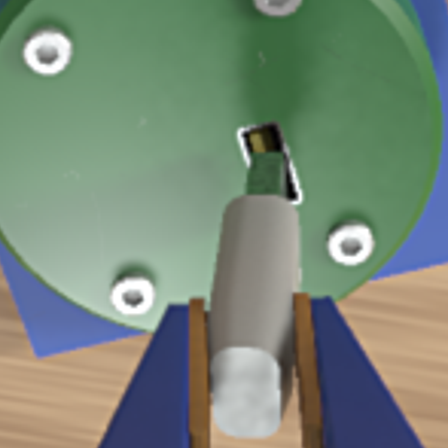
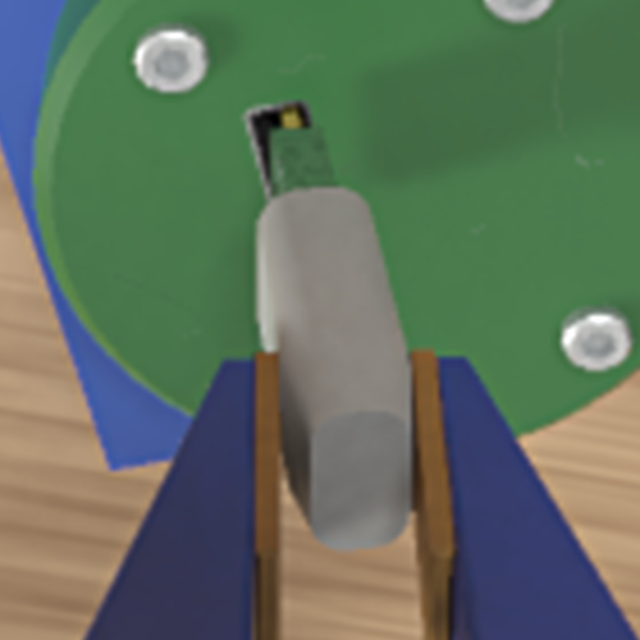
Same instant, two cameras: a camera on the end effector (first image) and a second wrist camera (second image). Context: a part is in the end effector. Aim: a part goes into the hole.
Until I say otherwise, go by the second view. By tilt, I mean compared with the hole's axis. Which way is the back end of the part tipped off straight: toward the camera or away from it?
The back end is tipped toward the camera.

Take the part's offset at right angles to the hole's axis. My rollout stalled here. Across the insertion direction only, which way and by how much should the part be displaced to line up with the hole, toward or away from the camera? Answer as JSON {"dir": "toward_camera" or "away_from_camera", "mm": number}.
{"dir": "away_from_camera", "mm": 0.9}

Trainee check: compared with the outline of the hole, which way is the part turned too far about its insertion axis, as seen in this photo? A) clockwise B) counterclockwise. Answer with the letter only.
A

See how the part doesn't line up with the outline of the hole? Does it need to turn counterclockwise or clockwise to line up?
counterclockwise

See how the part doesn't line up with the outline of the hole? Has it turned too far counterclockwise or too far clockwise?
clockwise

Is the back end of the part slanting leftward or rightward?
It slants rightward.

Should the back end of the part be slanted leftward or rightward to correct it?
It should be slanted leftward.
